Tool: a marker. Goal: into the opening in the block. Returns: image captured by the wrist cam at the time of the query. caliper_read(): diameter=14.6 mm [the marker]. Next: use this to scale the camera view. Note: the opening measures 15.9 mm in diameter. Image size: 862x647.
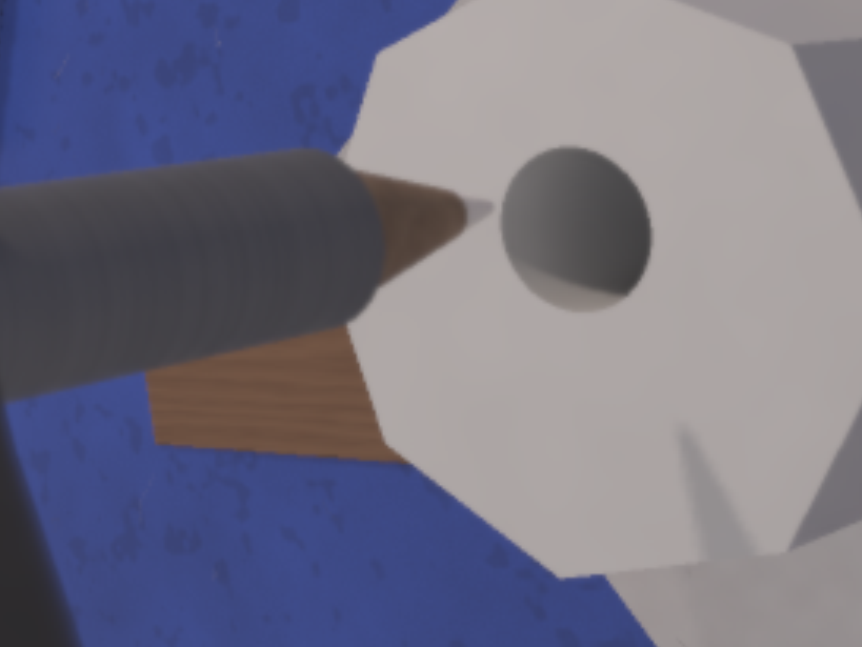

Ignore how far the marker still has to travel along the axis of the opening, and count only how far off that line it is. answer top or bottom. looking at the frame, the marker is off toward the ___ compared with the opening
top
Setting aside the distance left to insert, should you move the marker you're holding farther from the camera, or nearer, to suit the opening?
Farther
